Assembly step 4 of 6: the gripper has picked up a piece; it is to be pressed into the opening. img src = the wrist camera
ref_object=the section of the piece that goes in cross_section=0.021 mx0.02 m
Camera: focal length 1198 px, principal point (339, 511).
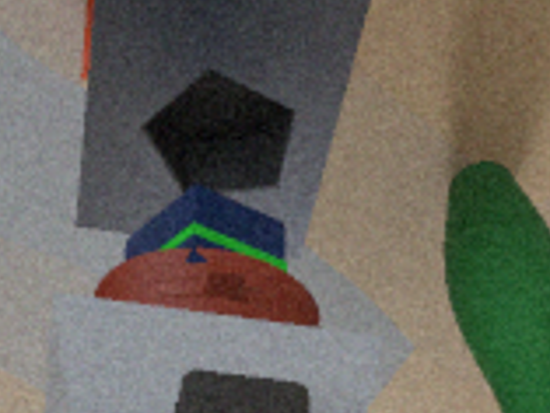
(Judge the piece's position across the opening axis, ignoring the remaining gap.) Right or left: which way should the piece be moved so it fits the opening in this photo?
right
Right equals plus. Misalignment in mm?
-1.7 mm
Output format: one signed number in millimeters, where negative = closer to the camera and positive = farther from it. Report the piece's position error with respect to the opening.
1.7
